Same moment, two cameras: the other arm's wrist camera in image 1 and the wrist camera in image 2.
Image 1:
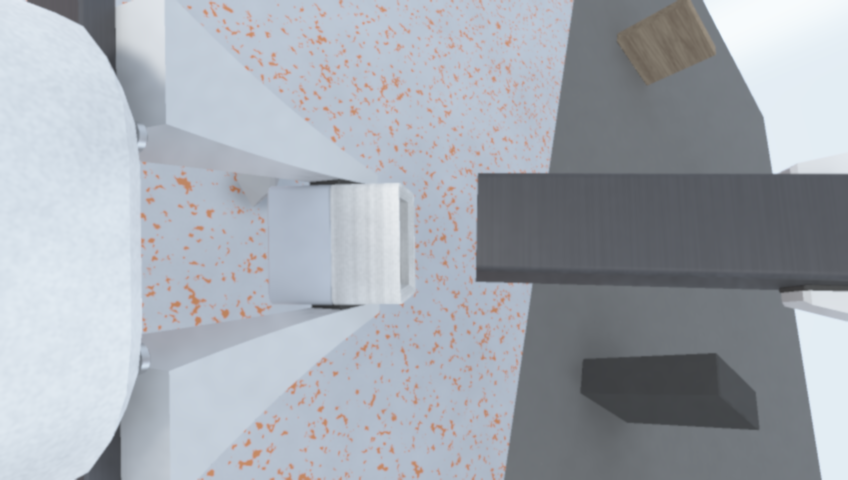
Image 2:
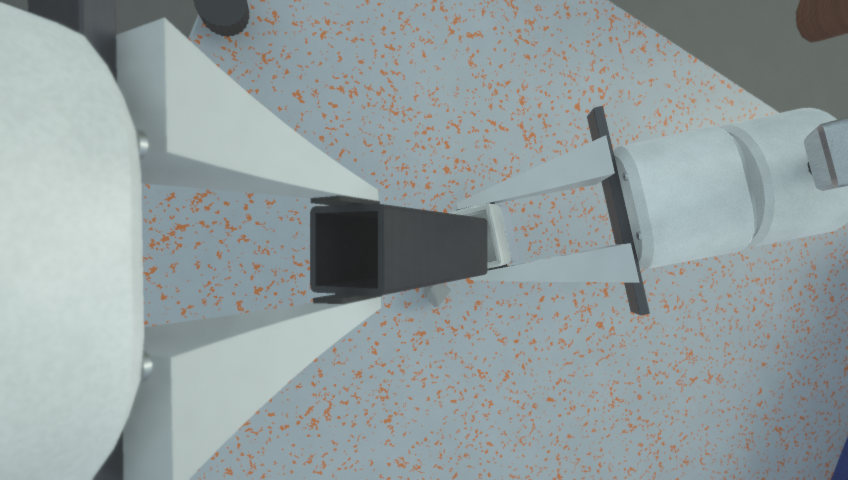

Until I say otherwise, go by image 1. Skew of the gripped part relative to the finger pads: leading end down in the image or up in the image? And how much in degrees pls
0°

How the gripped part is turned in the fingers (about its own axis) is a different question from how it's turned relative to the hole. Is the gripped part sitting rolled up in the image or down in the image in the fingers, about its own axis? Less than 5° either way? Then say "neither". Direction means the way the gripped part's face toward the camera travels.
neither

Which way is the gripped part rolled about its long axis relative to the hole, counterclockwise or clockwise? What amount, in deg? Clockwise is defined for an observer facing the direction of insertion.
11° clockwise

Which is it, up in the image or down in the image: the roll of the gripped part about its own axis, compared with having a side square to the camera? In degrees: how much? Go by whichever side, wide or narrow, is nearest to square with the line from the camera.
13° up

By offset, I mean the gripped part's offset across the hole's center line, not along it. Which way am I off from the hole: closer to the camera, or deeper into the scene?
Closer to the camera.

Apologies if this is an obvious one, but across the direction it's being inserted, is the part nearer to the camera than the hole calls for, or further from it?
nearer

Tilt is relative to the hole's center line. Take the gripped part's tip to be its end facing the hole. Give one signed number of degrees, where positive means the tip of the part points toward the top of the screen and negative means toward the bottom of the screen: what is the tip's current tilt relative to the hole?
2
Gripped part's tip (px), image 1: (476, 231)
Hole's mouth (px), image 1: (408, 243)
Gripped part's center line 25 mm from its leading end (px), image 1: (556, 232)
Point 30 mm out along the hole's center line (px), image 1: (497, 241)
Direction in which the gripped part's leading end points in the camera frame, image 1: [-0.99, -0.02, 0.11]
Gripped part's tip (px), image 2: (460, 246)
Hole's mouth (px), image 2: (465, 240)
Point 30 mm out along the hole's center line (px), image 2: (445, 242)
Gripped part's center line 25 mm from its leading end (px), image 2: (442, 246)
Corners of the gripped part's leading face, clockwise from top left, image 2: (435, 219), (487, 217), (487, 275), (435, 273)
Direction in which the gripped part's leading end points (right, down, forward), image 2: [0.44, 0.00, 0.90]
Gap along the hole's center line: 23 mm
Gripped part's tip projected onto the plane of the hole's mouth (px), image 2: (475, 244)
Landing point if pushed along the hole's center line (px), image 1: (405, 232)
